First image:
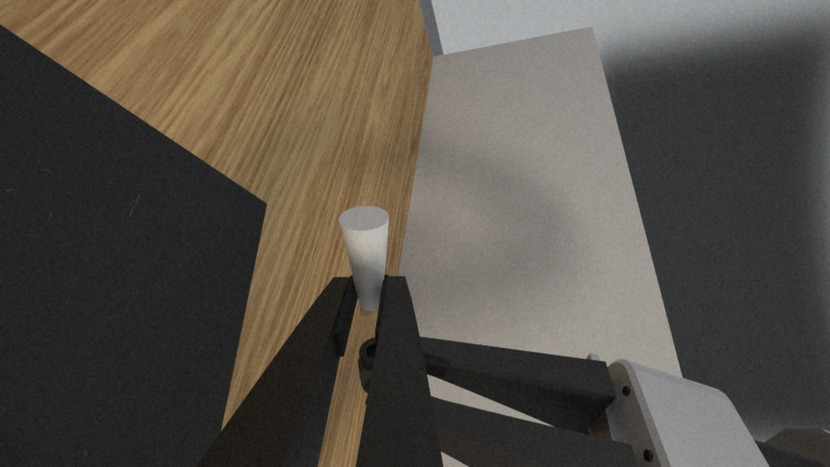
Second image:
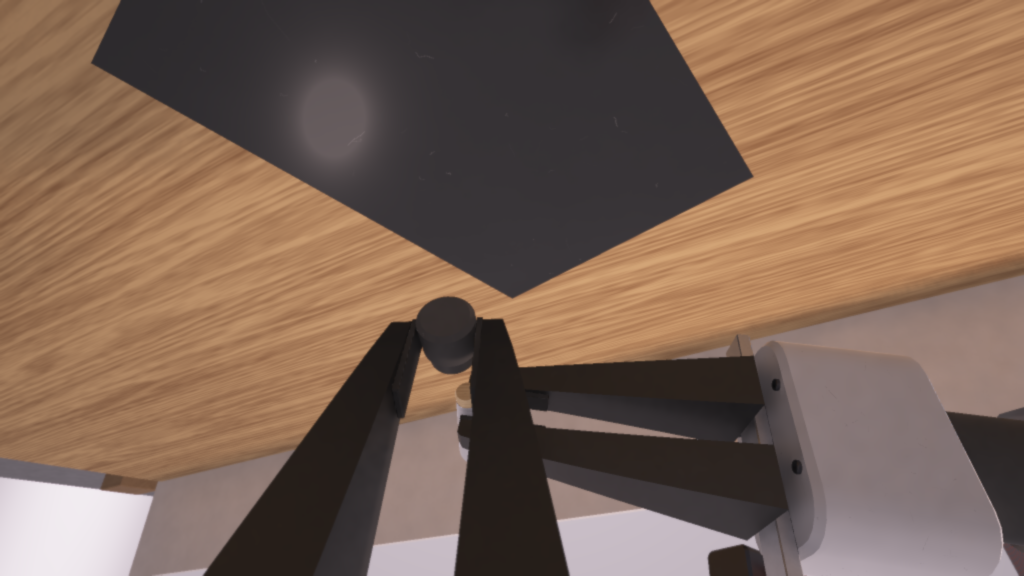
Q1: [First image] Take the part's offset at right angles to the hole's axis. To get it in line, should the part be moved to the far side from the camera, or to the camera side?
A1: To the far side from the camera, 2 mm.

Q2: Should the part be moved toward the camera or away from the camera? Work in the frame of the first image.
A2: away from the camera

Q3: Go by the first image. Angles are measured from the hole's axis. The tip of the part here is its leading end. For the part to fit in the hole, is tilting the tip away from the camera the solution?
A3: No

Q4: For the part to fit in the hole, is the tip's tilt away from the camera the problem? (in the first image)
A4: Yes

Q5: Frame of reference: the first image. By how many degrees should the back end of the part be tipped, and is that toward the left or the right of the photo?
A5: 2°, toward the left.

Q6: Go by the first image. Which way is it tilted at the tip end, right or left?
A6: left

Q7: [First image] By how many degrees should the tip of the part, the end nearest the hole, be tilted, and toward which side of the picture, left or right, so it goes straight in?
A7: 2° to the right
